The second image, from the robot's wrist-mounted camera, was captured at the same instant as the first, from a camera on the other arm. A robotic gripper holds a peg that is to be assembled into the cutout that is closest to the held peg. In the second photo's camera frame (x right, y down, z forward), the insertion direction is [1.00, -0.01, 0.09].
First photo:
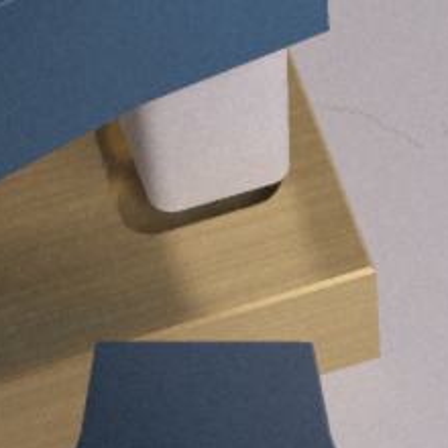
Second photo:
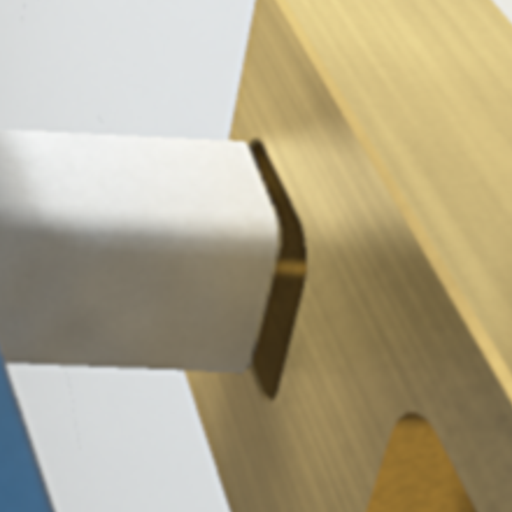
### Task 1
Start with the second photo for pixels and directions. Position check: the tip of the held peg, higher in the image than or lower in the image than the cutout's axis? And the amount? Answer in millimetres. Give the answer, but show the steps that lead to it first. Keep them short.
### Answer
Tip at (246, 256), cutout at (261, 269)
Gap along the axis ≈ 1.0 mm
Pushed straight in, it lands at (254, 256)
Its miss has a component of 13.2 px up in the image
Scale that way ≈ 8.71 px/mm
Offset = 13.2 / 8.71 = 1.5 mm
Final answer: higher, 1.5 mm

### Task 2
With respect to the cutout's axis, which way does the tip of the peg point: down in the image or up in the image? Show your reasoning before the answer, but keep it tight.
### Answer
Tip at (246, 256)
20 mm back along its center line: (75, 248)
If it were straight, that would be at (75, 258)
The difference has a component of 10.3 px up in the image
At about 8.73 px/mm, that's 10.3 / 8.73 = 1.2 mm
Its back end leans asin(1.2 / 20) = 3° that way, so its tip points down in the image
Final answer: down

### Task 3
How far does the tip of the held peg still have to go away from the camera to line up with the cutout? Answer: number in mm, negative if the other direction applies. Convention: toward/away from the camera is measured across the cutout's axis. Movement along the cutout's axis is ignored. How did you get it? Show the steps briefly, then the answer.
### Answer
The second photo: tip at (246, 256), cutout at (261, 269)
The first photo: tip at (203, 141), cutout at (186, 151)
Let g be the gap along the axis, d the offset away from the second photo's camera, and s the offset downward in the second photo
s ≈ -1.5 mm
In the second photo it looks 1.6 mm out along the axis: 0.95 g + 0.31 d = 1.6
In the first photo it looks 2.7 mm across the axis (right is positive): 0.73 d - 0.68 s = 2.7
Solving: g = 0.9 mm, d = 2.3 mm
Final answer: -2.3

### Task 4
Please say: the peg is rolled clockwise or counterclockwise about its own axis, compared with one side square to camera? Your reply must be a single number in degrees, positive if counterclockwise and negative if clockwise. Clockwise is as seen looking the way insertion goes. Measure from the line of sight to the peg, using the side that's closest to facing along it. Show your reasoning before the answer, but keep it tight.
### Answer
Across its tip, its midline runs from (230, 325) to (263, 182)
Square to the camera, that would run from (242, 343) to (250, 169)
So it's rolled about 34° clockwise
Final answer: -34
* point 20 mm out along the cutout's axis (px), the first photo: (165, 56)
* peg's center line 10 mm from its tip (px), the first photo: (198, 95)
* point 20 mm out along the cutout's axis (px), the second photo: (88, 272)
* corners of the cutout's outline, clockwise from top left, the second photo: (252, 124), (312, 248), (270, 418), (219, 286)
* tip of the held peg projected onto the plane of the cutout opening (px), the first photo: (204, 145)

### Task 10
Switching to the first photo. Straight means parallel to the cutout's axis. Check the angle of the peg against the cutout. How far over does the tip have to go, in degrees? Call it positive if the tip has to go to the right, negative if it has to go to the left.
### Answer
+3°

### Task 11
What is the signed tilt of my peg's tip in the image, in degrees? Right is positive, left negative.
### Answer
-3°

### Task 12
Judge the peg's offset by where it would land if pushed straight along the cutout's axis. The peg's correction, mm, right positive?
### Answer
-2.7 mm
